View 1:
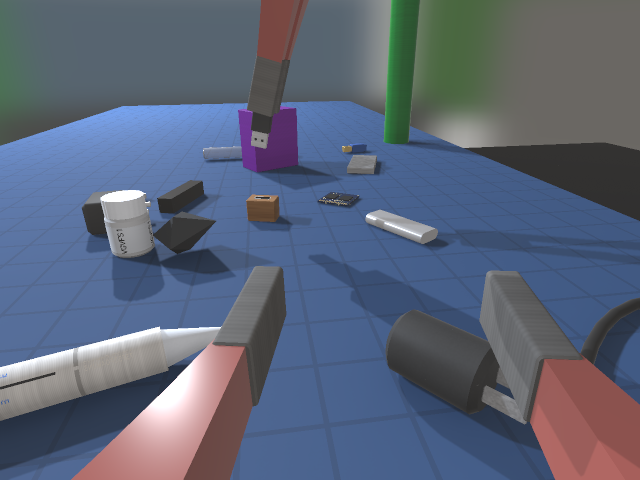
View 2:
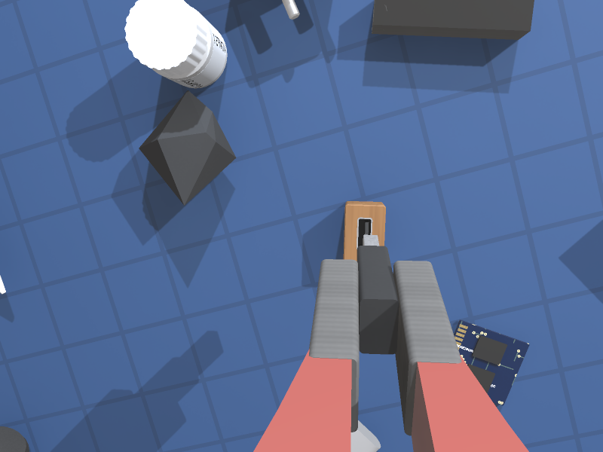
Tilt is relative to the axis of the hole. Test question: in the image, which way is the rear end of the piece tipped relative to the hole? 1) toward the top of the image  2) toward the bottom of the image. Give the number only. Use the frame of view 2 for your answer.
2

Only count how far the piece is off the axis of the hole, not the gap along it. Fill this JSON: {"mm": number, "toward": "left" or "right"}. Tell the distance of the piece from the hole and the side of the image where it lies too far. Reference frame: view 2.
{"mm": 1, "toward": "right"}
